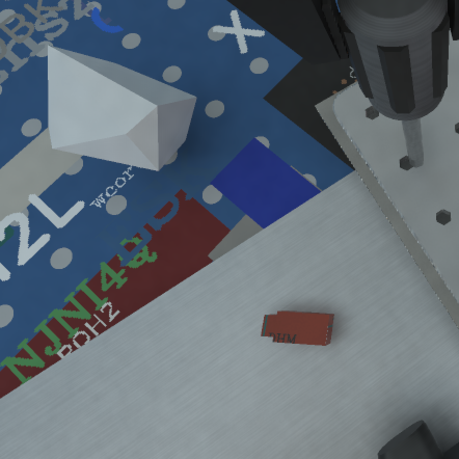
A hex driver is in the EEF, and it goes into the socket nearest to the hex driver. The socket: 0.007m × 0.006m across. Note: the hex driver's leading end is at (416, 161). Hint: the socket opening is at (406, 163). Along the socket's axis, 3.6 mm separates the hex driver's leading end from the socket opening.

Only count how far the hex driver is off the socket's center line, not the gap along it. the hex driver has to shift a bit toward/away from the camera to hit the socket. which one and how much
away, 1.0 mm
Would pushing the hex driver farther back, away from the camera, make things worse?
No
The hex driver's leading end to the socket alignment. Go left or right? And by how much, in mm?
left, 4.4 mm
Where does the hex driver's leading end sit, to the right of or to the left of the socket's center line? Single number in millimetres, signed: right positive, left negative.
4.4
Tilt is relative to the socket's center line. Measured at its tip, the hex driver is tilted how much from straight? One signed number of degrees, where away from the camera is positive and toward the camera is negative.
-2°
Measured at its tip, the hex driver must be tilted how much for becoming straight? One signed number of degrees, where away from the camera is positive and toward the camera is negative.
+2°
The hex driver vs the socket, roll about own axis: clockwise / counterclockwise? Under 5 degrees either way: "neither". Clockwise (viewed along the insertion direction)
clockwise
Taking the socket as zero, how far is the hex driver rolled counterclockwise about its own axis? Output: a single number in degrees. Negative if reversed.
-11
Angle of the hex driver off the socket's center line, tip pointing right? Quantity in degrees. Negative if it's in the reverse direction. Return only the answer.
1
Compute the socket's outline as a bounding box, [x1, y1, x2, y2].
[399, 155, 413, 170]
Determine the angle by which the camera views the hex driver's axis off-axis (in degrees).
19 degrees
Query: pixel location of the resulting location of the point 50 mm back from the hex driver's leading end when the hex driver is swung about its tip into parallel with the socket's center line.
(412, 114)
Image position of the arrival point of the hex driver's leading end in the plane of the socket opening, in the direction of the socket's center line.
(417, 163)
